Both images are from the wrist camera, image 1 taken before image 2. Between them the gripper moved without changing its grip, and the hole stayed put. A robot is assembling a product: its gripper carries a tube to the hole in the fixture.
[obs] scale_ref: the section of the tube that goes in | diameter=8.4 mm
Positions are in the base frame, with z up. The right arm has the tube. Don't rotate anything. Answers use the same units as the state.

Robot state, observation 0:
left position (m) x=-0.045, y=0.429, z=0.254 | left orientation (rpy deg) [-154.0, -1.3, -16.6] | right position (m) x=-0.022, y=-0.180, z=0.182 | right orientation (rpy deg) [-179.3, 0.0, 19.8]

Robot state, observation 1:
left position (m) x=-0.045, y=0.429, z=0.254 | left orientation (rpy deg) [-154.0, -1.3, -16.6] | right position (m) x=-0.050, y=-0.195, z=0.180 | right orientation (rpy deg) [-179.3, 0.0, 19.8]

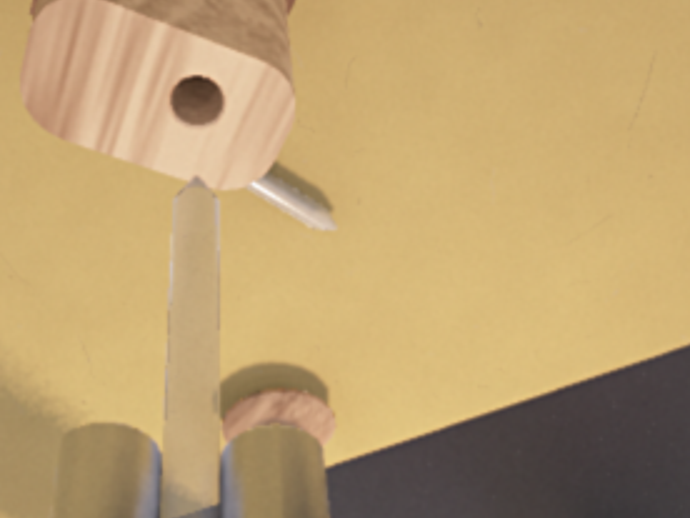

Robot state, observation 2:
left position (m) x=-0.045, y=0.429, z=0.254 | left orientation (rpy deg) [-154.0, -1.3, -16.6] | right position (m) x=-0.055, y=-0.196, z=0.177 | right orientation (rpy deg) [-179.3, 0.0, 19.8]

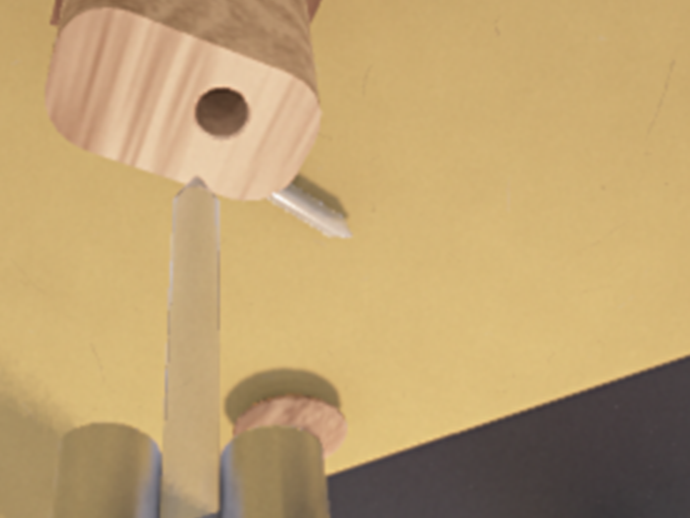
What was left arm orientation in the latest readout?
[-154.0, -1.3, -16.6]

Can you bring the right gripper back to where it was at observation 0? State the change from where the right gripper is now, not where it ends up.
x=0.033, y=0.016, z=0.005

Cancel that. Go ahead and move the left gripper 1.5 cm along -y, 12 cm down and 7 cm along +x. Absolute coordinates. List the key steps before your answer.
Now at x=-0.045, y=0.429, z=0.254
Move by x=0.070, y=-0.015, z=-0.120
x: -0.045 + 0.070 = 0.025
y: 0.429 - 0.015 = 0.414
z: 0.254 - 0.120 = 0.134
Answer: x=0.025, y=0.414, z=0.134
